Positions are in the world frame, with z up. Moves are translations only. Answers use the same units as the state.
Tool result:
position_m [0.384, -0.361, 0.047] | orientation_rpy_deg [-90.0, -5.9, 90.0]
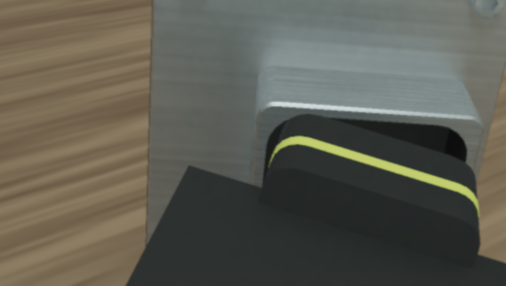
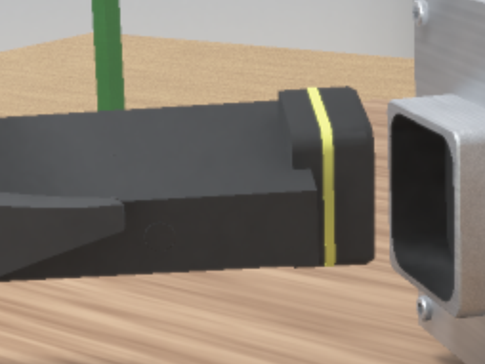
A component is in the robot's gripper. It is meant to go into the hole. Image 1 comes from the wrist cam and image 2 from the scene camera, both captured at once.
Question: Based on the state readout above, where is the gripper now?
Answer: [0.384, -0.361, 0.047]
